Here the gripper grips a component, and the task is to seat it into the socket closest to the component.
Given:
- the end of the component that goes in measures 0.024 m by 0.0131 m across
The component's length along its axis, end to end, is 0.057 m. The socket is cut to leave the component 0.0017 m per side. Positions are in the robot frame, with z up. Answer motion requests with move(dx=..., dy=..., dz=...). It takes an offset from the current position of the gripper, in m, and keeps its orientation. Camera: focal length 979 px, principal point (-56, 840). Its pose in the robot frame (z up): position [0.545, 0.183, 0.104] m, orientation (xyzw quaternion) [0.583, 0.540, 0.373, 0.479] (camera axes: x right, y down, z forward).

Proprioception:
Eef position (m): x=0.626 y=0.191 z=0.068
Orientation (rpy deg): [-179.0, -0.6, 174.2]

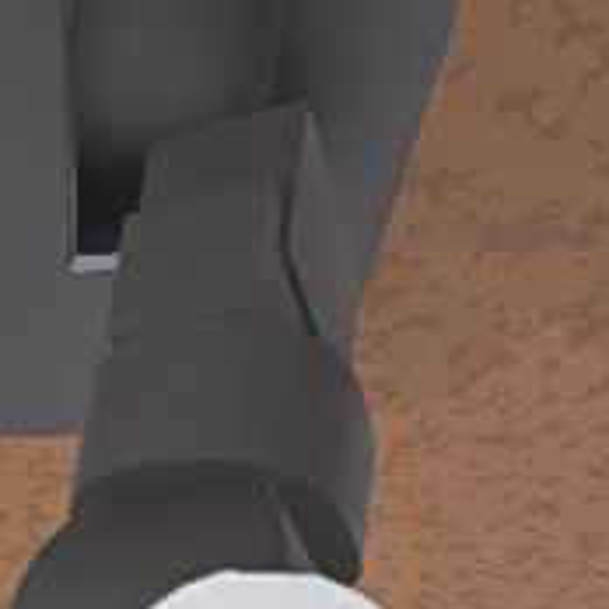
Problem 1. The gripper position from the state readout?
x=0.626 y=0.191 z=0.068
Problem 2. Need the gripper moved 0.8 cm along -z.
move(dx=0.000, dy=0.000, dz=-0.008)
